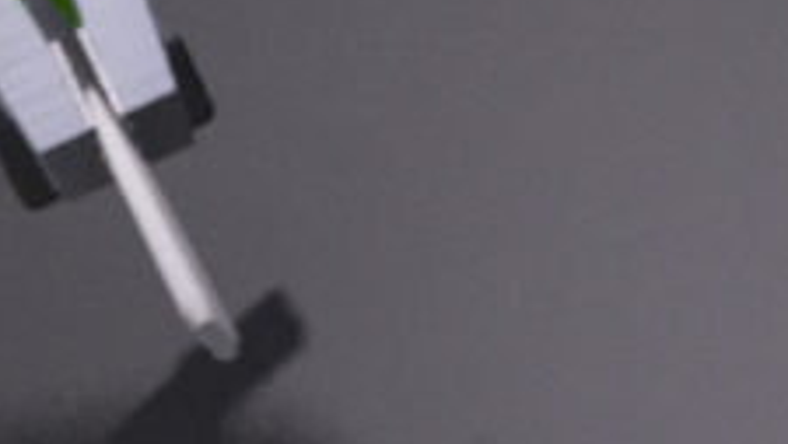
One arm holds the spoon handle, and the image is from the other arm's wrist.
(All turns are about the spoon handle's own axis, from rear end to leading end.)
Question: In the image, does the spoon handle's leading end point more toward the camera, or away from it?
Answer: toward
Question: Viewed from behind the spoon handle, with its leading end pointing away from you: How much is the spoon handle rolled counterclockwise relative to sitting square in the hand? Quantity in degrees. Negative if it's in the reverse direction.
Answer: -13.1
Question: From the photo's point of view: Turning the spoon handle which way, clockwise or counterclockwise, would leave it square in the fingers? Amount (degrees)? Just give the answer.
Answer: 13.1° clockwise
